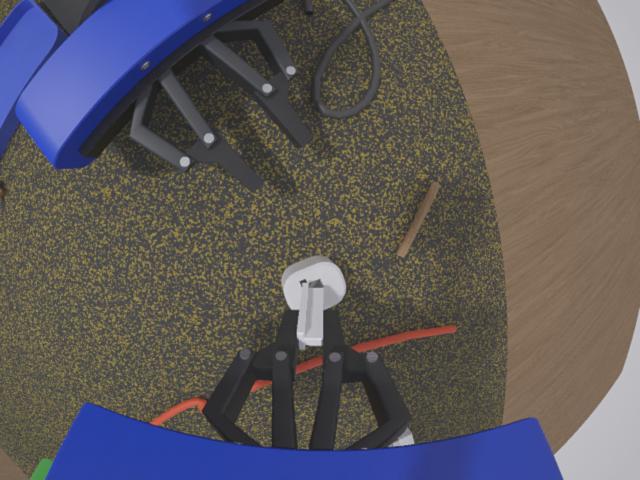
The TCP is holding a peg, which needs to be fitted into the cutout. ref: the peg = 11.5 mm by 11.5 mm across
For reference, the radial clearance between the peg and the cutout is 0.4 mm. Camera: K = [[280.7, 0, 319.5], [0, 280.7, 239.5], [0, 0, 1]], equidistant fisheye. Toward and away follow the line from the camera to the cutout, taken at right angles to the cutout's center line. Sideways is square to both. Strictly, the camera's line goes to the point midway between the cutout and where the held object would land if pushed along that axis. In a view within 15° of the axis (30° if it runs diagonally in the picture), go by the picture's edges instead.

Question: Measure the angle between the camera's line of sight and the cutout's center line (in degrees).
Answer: 21°
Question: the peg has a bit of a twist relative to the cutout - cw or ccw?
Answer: cw
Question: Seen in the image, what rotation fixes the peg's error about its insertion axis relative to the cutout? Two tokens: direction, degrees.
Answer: anticlockwise 18
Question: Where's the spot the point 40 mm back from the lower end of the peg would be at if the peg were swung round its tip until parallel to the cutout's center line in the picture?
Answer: (329, 320)
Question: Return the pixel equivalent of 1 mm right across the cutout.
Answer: 1.7
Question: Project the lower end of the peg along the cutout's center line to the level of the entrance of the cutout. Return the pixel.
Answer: (311, 287)
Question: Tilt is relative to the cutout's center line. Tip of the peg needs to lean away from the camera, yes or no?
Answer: Yes
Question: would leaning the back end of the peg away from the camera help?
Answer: no
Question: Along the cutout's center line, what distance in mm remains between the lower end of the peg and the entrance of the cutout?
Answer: 5.7 mm
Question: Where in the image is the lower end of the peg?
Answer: (313, 290)
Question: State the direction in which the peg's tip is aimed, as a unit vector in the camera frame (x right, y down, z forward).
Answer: [0.02, -0.44, 0.90]
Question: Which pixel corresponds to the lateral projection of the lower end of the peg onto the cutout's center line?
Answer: (314, 289)
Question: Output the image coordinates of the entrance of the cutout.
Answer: (312, 286)
